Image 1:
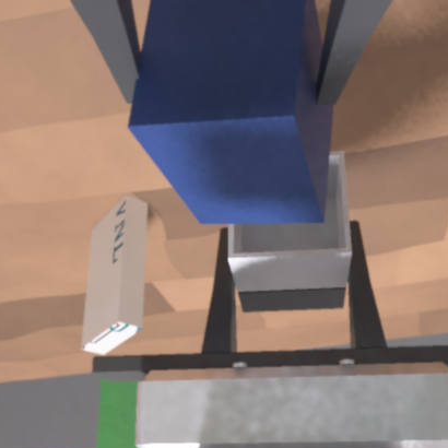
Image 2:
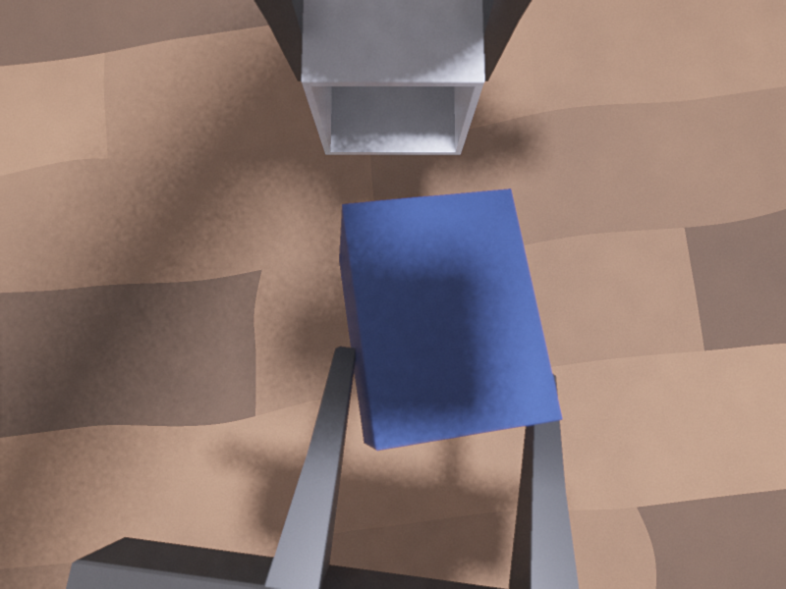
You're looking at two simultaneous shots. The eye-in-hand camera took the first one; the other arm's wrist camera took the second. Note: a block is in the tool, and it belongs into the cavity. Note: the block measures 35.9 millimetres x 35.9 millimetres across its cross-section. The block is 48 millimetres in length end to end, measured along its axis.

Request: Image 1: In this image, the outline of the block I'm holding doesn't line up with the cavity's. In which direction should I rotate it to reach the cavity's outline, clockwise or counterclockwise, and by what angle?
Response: Counterclockwise, 7°.

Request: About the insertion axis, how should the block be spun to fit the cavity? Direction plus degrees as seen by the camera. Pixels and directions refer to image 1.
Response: CCW 7°

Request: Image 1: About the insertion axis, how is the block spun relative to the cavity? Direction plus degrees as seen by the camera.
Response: CW 7°

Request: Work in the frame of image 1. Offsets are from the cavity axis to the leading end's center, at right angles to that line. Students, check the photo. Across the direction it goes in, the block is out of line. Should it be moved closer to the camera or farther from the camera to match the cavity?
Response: Farther

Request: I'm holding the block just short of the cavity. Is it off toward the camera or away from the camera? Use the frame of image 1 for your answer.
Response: It's off toward the camera.

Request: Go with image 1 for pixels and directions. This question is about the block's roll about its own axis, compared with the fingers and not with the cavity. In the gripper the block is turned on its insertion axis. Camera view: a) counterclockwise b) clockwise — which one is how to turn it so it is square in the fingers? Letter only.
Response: a

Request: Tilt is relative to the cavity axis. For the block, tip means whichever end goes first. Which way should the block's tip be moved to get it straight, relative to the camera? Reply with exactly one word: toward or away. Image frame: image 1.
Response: toward

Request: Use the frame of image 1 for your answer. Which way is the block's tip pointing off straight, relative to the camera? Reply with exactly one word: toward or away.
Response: away

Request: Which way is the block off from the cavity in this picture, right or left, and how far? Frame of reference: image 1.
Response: Left, 5.5 mm

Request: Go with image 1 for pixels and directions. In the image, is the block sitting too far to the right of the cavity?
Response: No

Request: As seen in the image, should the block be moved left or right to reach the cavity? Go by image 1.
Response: Right

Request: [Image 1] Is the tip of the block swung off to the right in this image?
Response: Yes.

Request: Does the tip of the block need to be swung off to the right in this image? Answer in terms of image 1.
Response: No.

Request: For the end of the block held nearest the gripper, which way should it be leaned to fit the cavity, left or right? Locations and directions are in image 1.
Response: right
